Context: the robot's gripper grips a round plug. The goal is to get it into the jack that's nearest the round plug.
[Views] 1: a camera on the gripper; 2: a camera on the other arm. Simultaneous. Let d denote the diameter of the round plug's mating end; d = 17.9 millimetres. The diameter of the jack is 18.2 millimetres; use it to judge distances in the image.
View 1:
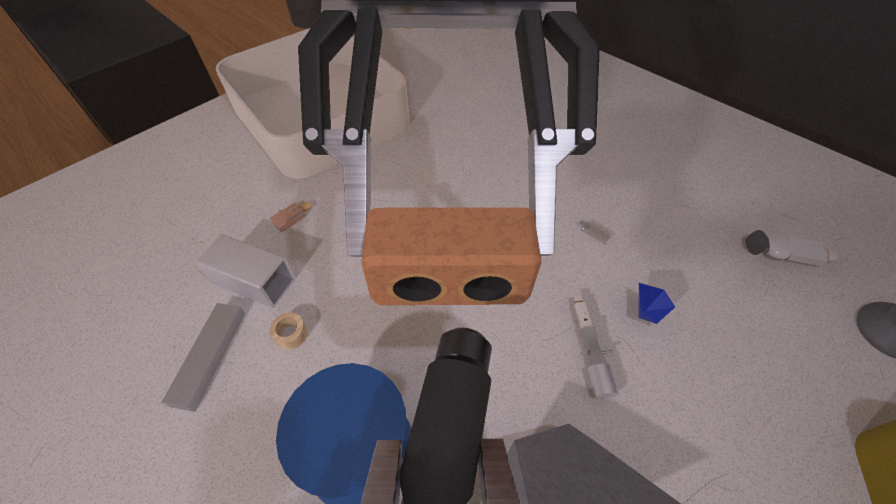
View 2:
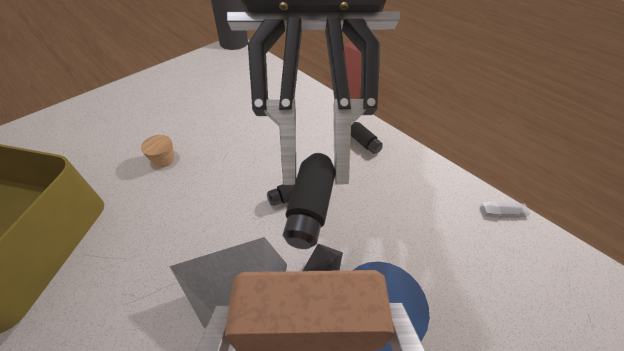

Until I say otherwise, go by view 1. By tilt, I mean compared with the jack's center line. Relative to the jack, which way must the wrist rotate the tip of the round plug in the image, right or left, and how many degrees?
Left, 13 degrees
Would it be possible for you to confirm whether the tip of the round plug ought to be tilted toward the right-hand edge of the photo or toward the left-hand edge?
It ought to be tilted toward the left-hand edge.
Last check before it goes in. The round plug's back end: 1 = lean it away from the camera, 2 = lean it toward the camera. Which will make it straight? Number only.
1
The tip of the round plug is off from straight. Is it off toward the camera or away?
away
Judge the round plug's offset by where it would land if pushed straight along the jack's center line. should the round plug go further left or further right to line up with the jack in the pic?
further right
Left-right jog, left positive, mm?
-8.2 mm
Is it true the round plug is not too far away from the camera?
Yes
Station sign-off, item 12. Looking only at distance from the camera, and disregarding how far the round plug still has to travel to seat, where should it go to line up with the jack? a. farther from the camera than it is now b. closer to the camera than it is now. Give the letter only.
a
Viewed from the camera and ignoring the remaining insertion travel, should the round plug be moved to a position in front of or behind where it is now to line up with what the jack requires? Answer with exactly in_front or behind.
behind
